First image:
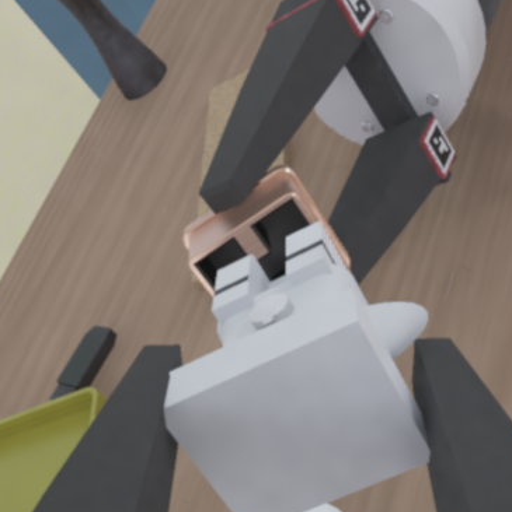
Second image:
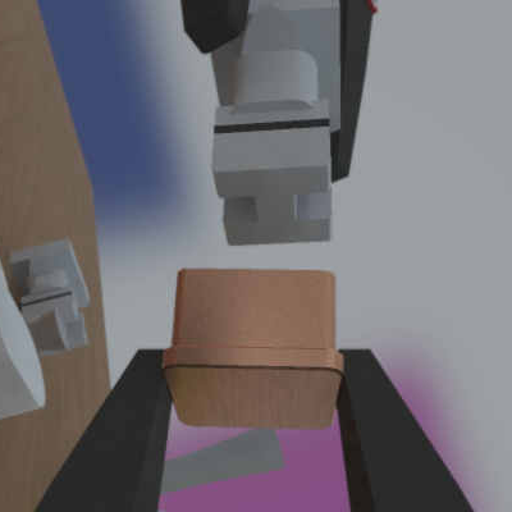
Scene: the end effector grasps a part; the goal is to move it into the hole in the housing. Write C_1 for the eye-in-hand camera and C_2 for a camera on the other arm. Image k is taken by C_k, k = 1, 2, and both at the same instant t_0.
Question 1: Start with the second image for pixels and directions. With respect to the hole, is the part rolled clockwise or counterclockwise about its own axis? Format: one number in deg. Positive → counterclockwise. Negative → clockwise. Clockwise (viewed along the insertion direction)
-5
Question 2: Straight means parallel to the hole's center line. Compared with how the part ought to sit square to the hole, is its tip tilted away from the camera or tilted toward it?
Toward it
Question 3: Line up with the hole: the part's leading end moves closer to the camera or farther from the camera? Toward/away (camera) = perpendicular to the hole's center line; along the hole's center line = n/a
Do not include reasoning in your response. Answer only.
farther
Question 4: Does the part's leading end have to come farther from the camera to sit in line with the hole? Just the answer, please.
yes
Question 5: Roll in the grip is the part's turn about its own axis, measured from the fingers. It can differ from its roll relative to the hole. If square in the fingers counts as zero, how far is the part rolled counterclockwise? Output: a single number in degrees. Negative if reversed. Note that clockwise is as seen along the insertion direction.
26
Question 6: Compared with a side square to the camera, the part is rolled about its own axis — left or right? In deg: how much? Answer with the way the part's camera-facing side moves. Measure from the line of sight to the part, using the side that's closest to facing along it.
left, 5°
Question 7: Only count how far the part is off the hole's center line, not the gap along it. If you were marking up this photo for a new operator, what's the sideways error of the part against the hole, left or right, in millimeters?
Right, 3 mm
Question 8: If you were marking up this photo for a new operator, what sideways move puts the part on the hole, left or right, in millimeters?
Left, 3 mm
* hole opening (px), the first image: [275, 277]
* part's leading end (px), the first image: [295, 289]
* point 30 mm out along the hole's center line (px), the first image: [287, 323]
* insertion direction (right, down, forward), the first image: [-0.14, -0.48, 0.86]
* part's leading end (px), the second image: [275, 208]
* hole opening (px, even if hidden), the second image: [257, 306]
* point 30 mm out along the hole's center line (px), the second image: [261, 200]
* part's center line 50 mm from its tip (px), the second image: [277, 71]
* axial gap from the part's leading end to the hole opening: 24 mm
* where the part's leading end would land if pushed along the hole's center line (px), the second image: [272, 295]
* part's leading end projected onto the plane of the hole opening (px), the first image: [285, 255]
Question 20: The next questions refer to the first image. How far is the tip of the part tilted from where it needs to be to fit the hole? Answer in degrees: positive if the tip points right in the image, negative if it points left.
+7°
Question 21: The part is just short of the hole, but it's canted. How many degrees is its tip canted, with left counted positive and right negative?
-7°
